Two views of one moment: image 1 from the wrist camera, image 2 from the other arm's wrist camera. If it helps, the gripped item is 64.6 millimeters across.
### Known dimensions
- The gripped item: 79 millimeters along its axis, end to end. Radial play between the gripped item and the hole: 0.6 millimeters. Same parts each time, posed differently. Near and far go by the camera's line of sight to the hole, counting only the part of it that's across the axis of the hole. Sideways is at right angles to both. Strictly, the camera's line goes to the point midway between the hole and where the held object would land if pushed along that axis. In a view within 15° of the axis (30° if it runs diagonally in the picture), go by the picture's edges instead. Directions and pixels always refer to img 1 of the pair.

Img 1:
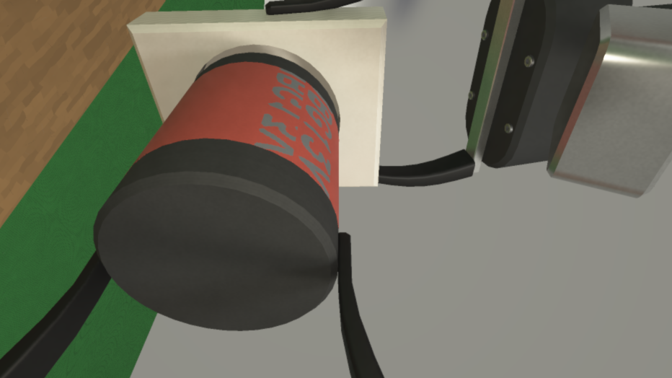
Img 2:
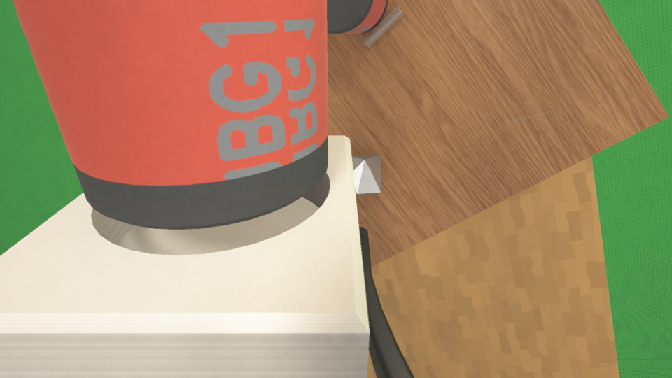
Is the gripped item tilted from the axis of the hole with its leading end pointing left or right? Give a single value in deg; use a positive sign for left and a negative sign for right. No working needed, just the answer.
0.0
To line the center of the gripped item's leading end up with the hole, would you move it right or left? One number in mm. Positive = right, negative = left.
0.0
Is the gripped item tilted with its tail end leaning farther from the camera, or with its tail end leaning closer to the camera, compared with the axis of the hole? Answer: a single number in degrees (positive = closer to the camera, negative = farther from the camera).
0.0
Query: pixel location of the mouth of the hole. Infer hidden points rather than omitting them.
[266, 120]
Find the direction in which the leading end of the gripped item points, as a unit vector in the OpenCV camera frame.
[0.00, -0.64, 0.77]

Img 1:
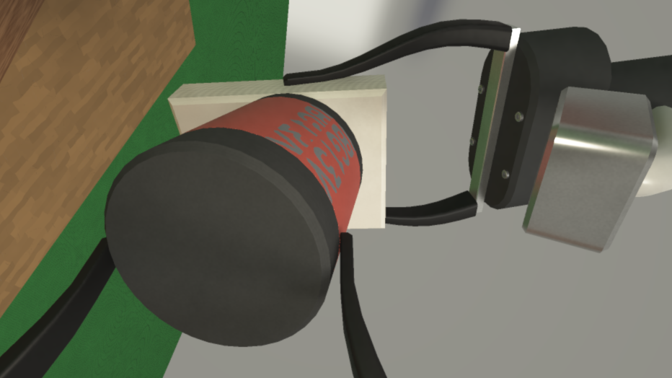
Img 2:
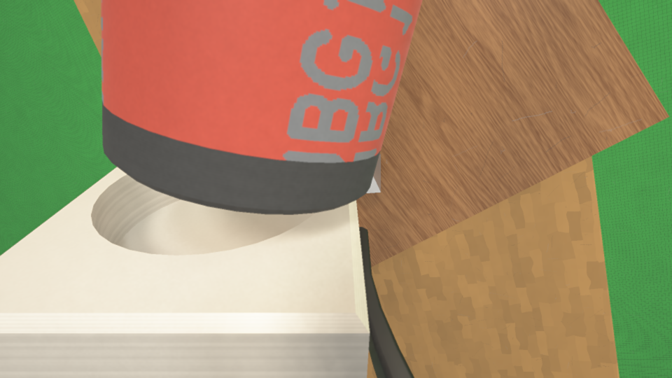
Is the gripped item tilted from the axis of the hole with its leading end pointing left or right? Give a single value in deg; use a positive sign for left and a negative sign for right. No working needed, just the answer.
-10.8
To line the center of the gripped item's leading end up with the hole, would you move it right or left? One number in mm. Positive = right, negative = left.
-3.3
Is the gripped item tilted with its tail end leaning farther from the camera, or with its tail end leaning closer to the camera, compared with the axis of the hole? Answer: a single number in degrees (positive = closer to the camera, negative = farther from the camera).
9.5
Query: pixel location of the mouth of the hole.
[283, 173]
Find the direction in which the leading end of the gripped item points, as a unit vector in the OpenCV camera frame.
[0.17, -0.40, 0.90]

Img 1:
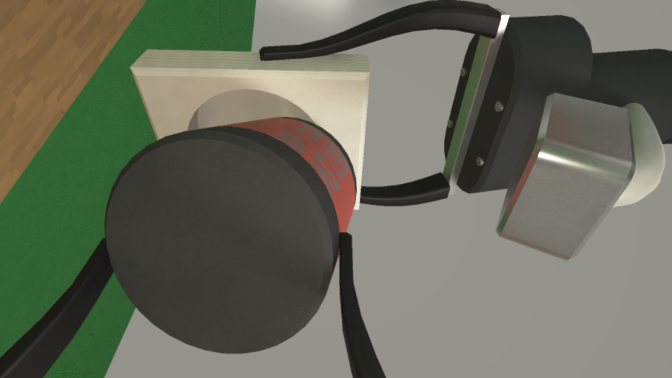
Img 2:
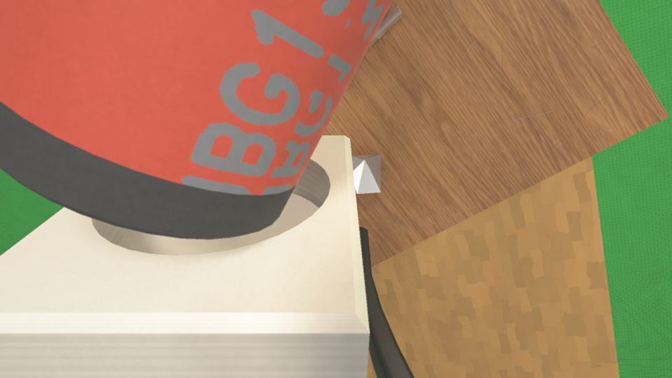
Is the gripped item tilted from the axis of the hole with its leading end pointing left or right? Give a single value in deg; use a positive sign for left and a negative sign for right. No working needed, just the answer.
-14.6
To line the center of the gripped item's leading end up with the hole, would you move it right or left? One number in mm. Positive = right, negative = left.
-17.6
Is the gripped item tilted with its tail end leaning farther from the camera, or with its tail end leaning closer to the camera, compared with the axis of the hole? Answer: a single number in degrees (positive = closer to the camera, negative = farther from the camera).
25.7
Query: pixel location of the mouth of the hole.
[257, 152]
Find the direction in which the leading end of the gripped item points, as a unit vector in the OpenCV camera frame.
[0.13, -0.25, 0.96]

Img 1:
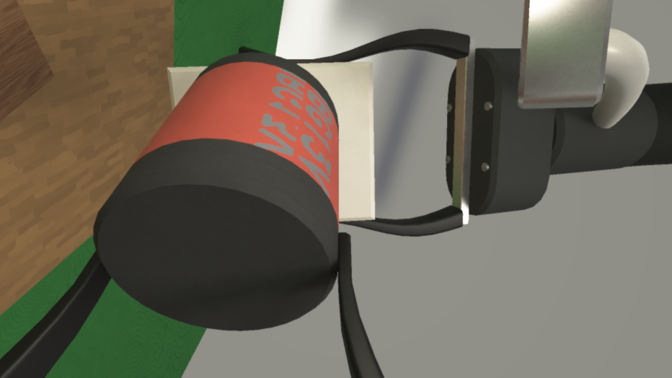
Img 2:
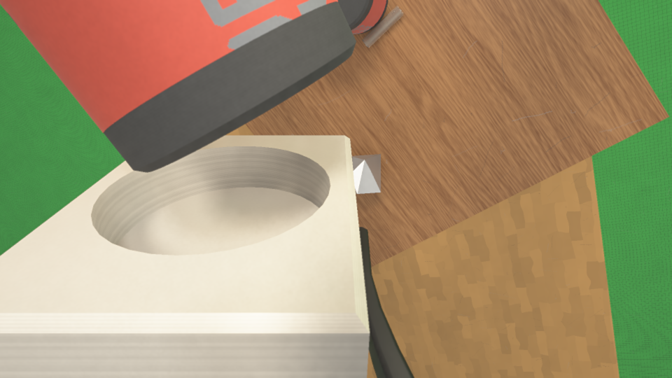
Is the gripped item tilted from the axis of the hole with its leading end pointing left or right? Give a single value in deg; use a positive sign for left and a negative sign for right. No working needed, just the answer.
-2.8
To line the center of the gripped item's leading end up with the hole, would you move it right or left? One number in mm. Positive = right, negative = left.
0.3
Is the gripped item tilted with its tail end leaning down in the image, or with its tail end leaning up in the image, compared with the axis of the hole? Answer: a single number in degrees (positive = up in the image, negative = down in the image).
-27.7
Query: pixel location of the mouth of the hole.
[272, 148]
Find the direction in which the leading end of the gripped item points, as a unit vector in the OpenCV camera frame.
[0.00, -0.64, 0.77]
